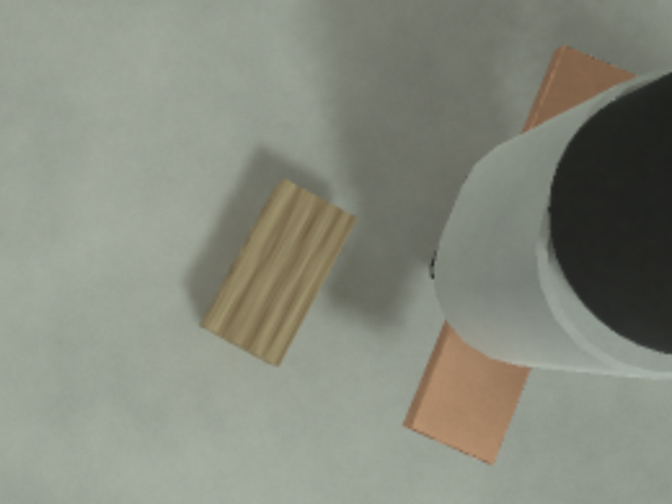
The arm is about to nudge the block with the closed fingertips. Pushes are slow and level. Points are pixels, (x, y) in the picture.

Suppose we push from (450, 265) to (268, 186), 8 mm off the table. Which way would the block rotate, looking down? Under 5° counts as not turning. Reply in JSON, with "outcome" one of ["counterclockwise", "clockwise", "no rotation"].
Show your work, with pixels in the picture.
In the picture, it goes mostly left.
The center of mass is at (274, 273).
The push's line passes above the center of mass.
Pushing left, above the center of mass, turns it counterclockwise.
Answer: {"outcome": "counterclockwise"}
